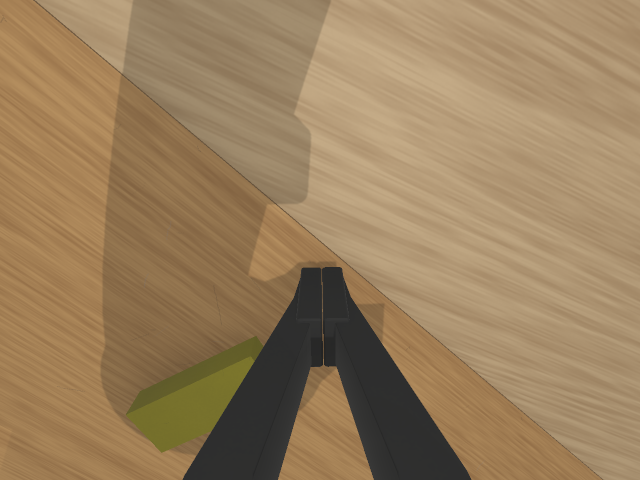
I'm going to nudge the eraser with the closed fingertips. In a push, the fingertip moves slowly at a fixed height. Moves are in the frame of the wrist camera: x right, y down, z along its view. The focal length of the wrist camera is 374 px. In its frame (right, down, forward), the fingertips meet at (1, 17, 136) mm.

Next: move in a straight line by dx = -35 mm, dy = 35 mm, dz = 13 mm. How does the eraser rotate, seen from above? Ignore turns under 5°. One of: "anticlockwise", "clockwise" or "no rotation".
no rotation

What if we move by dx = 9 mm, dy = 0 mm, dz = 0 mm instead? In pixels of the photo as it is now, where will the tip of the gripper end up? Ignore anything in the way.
(348, 287)

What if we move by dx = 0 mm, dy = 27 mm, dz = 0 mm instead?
(322, 359)

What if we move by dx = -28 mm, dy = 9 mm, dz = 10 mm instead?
(250, 306)
